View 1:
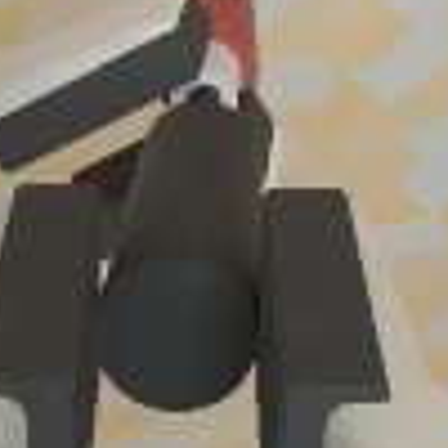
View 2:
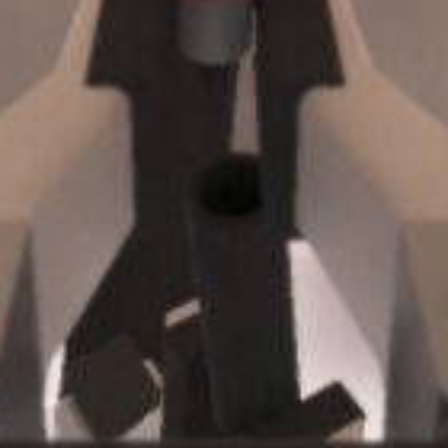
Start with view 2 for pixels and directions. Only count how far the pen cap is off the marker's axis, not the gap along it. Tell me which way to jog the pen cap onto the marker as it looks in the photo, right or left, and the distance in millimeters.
Left, 2.8 millimeters
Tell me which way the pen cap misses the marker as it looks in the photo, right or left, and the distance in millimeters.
Right, 2.8 millimeters
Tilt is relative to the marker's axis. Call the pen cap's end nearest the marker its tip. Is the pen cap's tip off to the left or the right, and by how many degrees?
The left, 5.0°
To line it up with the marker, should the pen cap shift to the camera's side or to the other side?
the camera's side
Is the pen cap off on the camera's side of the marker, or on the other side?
the other side
